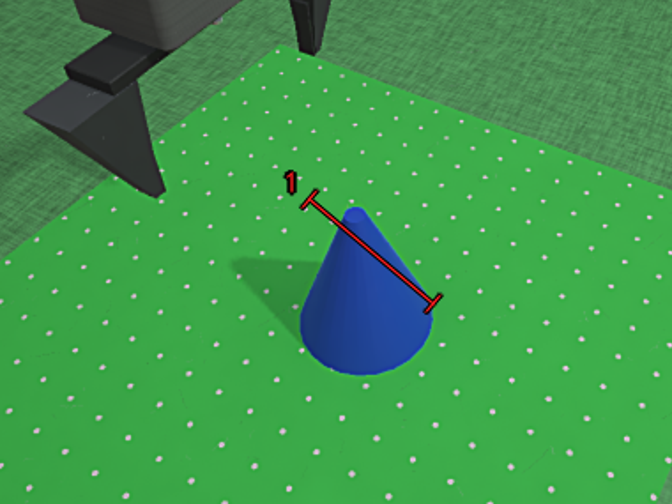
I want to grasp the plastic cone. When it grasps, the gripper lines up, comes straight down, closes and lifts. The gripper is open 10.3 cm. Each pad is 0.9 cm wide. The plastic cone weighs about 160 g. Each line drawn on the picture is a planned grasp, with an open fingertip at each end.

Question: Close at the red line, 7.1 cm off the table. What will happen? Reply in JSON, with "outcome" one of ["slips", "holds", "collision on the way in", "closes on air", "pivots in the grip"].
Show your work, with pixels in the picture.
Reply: Open fingertips: [309, 199] and [433, 303]
Way in: clear.
The fingers overlap it by 2.0 cm from their tips.
Width at the pads: 2.6 cm
Once gripped, the pads press on it about 20° from head-on.
Weight: about 160 g
Center of mass: [363, 290], 0.0 cm horizontally from the middle of where it's gripped
The pads can hold that.
Answer: {"outcome": "holds"}
